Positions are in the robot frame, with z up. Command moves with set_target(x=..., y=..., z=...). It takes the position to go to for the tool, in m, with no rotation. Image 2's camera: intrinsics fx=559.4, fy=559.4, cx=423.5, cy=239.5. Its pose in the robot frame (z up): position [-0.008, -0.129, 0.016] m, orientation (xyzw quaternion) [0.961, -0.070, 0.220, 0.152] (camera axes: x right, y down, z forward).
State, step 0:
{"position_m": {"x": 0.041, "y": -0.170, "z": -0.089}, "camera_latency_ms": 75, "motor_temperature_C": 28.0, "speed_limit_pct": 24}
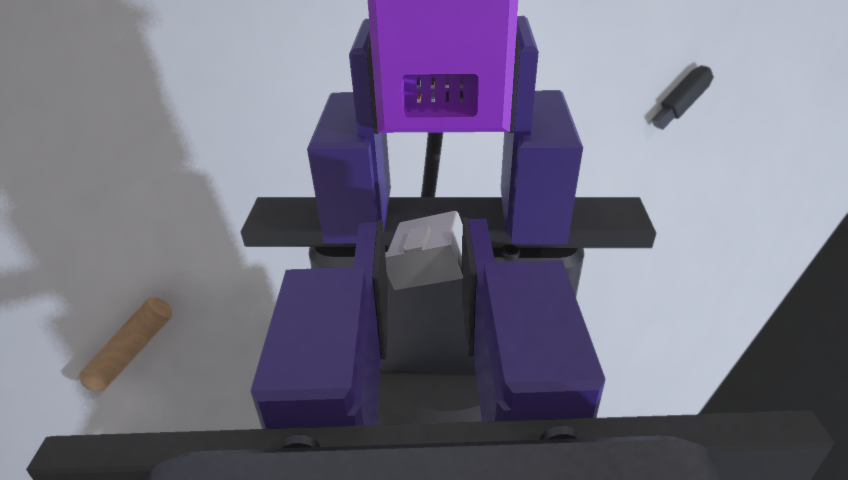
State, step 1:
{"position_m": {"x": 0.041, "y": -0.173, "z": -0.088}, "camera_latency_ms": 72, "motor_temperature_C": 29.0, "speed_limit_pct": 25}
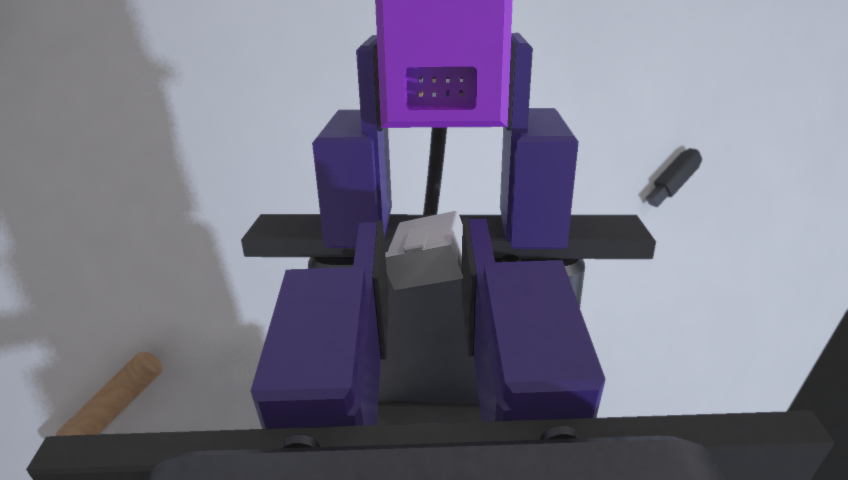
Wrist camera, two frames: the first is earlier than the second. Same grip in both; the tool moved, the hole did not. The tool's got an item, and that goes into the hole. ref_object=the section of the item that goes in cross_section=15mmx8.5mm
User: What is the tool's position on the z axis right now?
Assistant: -0.088 m
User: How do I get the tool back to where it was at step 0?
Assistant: set_target(x=0.041, y=-0.170, z=-0.089)
